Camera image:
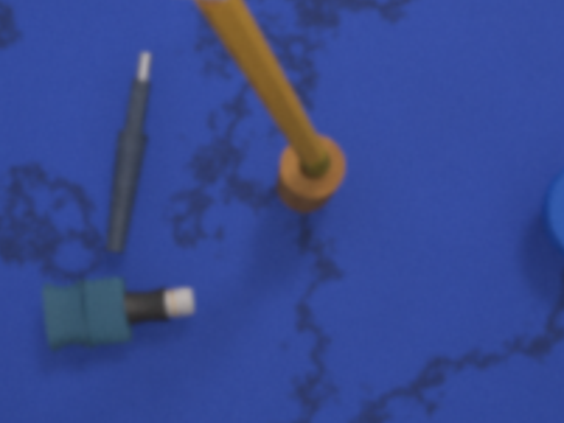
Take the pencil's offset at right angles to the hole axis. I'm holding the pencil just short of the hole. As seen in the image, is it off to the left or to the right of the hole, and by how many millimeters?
To the right, 1.8 mm

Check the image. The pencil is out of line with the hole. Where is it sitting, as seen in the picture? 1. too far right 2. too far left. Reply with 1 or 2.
1

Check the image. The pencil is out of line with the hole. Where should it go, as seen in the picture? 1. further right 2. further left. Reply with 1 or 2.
2

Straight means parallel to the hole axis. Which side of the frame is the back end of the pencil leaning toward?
Left

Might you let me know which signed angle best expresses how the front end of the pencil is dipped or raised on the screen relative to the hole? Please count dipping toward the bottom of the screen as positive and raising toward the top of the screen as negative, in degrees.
+8°

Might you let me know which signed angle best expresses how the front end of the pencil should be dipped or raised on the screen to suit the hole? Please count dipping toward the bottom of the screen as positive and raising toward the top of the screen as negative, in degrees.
-8°

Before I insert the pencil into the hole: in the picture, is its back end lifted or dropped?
Lifted
